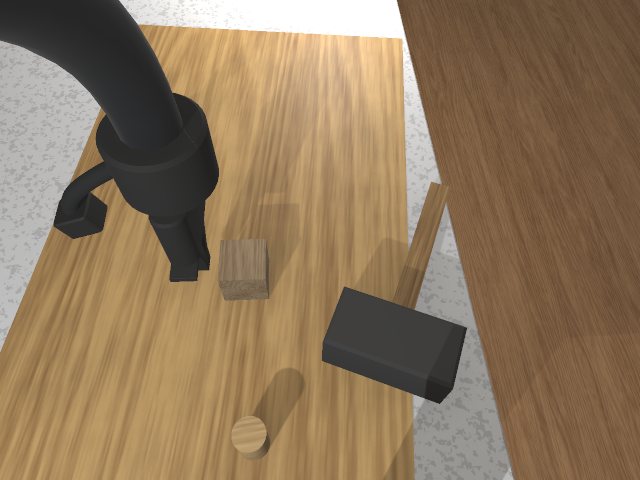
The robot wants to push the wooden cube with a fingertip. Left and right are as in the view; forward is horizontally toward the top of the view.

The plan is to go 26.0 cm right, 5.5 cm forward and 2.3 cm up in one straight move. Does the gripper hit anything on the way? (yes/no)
yes
